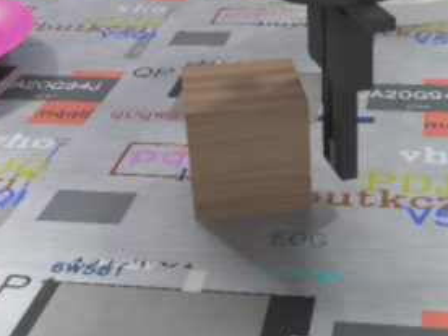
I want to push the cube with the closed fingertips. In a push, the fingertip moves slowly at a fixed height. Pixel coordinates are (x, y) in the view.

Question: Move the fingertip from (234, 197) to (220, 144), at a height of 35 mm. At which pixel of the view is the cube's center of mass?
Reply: (245, 136)

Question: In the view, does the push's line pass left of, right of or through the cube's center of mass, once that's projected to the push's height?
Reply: Left of it

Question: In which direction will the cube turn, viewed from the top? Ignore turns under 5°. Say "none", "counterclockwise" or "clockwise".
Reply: clockwise
